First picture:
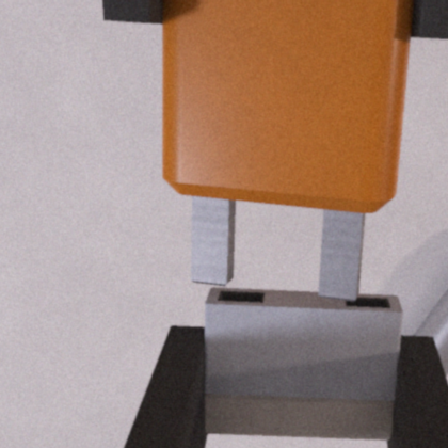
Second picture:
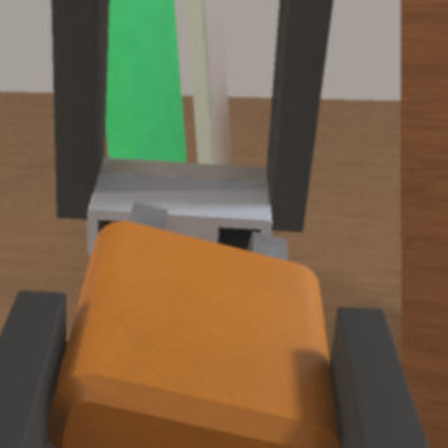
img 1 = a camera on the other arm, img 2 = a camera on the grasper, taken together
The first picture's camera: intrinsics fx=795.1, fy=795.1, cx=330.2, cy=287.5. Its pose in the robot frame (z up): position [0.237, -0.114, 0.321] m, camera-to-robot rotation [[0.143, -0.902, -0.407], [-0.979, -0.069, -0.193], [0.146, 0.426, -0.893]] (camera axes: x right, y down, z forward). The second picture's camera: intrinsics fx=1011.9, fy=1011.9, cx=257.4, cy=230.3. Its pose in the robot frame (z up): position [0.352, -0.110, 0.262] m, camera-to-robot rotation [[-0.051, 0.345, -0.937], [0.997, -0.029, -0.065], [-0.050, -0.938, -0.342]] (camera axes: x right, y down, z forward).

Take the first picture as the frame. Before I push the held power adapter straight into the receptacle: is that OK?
Not yet. Twist the held power adapter 11.8° counterclockwise, as seen from its back end. Shift the held power adapter 5.2 mm right and 3.6 mm farther from the camera. Then guide it straight in.

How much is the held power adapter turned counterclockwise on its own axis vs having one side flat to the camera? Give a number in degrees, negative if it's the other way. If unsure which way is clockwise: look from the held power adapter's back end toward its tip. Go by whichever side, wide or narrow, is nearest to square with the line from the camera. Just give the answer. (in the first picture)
-13.2

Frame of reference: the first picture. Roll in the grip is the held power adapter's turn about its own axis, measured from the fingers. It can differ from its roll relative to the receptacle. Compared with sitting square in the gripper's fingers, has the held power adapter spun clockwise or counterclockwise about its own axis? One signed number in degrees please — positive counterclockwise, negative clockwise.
-11.8
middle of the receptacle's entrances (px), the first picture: [304, 299]
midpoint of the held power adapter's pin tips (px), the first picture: [274, 289]
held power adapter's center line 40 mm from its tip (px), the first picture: [286, 42]
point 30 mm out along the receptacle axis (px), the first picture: [313, 125]
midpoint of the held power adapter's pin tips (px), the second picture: [208, 229]
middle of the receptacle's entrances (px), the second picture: [179, 237]
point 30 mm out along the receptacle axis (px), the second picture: [170, 326]
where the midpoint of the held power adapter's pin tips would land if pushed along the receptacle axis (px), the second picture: [208, 222]
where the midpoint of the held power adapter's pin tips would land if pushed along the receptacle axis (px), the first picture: [274, 304]

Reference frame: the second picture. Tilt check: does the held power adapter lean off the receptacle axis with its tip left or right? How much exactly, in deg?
right, 0.5°
